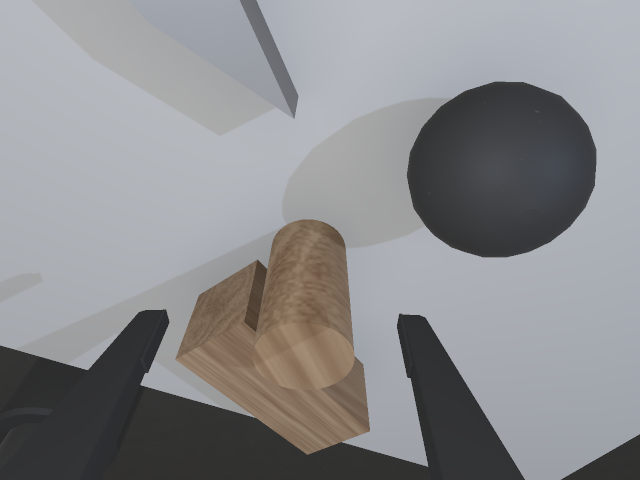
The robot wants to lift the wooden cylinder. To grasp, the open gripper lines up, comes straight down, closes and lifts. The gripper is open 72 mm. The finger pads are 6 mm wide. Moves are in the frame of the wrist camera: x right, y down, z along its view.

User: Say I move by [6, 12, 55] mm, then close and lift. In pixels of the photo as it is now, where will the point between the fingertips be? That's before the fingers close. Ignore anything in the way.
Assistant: [307, 320]

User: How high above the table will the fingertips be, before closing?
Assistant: 50 mm

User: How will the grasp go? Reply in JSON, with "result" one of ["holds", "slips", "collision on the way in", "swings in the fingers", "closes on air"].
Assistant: {"result": "holds"}

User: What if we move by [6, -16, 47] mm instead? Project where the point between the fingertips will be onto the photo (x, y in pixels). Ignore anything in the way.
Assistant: [306, 259]

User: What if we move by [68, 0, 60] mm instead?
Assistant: [442, 292]

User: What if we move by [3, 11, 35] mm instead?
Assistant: [298, 327]

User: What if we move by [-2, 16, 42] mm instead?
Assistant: [286, 337]

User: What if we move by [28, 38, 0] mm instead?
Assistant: [371, 440]

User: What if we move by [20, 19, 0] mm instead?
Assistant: [348, 379]

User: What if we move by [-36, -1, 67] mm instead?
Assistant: [220, 288]

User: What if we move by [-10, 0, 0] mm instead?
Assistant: [252, 317]
